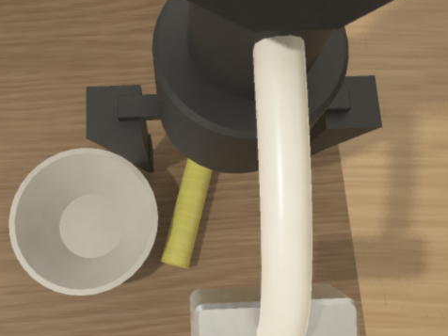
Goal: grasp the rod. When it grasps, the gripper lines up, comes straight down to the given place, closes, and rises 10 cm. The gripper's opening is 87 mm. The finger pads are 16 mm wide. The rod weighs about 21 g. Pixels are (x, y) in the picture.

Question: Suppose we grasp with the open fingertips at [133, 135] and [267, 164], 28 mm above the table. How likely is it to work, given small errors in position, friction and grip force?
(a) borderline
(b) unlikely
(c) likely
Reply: b
